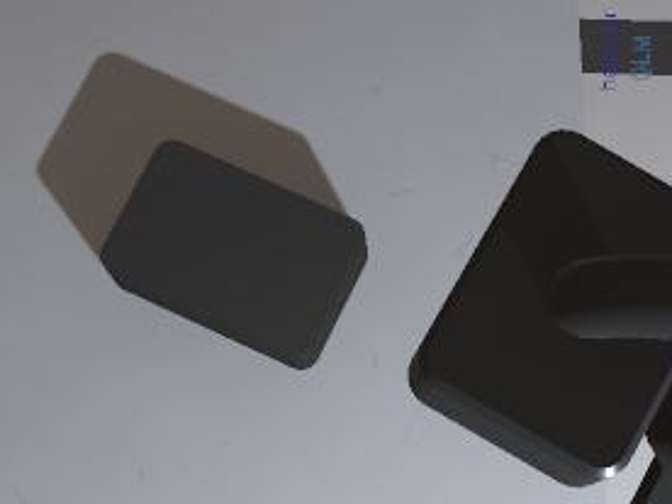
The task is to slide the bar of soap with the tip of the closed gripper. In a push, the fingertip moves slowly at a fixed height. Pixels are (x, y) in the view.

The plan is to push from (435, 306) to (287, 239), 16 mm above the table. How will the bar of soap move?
It slides, and turns counterclockwise by about 5° (seen from above).
